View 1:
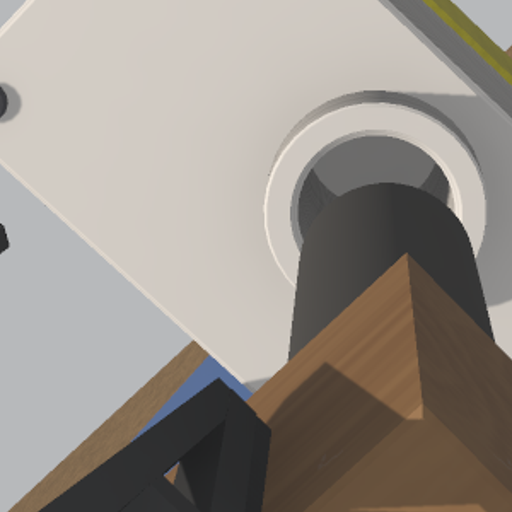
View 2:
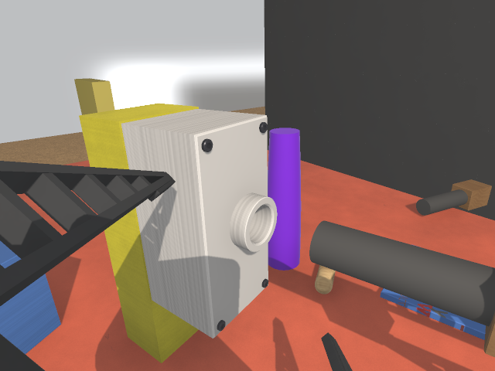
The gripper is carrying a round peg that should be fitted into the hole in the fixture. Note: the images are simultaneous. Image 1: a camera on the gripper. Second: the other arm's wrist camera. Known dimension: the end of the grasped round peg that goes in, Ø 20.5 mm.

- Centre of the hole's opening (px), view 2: (262, 224)
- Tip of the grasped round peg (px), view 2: (319, 241)
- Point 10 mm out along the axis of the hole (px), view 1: (377, 232)
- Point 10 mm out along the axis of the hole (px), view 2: (278, 230)
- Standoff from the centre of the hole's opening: 31.7 mm
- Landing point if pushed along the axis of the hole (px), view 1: (382, 207)
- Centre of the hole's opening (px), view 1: (376, 214)

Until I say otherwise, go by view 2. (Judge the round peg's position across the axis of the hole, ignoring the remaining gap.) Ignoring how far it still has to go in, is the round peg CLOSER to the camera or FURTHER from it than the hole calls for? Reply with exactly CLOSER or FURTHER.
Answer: FURTHER

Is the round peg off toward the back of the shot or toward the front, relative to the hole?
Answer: Toward the back
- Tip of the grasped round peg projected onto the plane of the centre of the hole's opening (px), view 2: (263, 223)

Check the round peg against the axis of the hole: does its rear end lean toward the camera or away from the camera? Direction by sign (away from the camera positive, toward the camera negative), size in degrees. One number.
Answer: 0
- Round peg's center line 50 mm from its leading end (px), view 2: (439, 280)
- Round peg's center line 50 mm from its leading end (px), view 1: (395, 410)
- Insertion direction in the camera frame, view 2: [-0.80, -0.20, 0.56]
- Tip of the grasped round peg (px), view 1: (386, 268)
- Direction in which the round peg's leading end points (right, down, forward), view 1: [0.00, -0.18, 0.98]

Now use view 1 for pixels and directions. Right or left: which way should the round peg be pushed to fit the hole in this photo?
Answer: It should be pushed to the left.

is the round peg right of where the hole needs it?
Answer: yes
